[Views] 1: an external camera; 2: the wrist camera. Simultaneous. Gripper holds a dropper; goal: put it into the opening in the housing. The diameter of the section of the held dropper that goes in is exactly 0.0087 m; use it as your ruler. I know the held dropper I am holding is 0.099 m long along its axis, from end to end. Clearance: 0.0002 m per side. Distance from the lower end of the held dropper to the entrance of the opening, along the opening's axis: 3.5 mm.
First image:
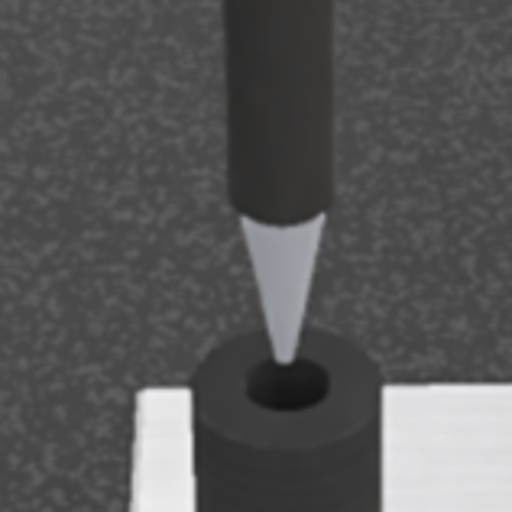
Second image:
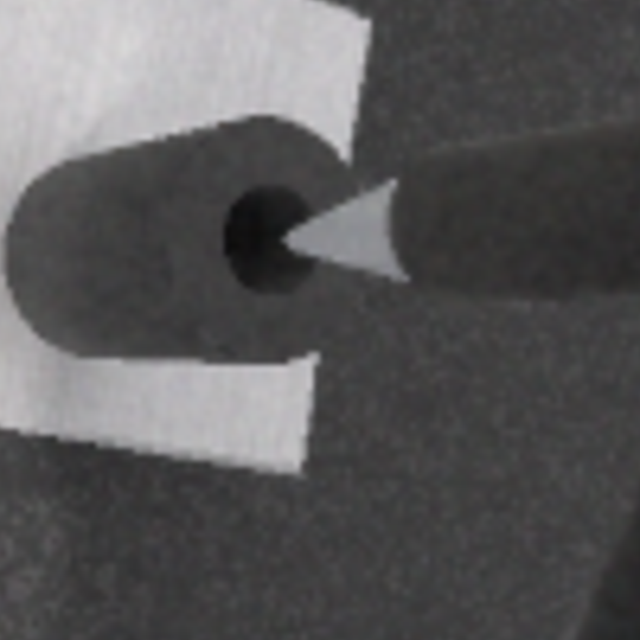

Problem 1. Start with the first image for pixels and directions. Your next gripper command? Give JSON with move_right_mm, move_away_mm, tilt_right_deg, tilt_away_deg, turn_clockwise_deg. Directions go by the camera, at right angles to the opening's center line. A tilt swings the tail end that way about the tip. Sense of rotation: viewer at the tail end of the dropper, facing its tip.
{"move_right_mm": 0.2, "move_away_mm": 0.1, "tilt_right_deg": 0, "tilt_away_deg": 0, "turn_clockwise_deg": 0}
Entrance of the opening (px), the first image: (286, 383)
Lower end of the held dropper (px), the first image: (284, 357)
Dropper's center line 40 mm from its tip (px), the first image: (280, 21)
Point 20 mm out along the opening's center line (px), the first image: (284, 224)
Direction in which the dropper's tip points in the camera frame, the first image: [0.01, 0.84, 0.55]
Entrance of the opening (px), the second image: (272, 239)
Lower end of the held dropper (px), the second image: (295, 239)
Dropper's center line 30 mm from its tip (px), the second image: (546, 215)
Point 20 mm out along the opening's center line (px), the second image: (418, 225)
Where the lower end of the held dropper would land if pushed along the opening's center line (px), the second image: (272, 242)
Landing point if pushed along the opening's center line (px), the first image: (285, 384)

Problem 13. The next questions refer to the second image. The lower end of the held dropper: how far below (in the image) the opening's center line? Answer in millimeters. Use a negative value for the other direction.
0.2

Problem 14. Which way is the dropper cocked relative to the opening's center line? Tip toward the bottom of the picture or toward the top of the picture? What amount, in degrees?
0 degrees
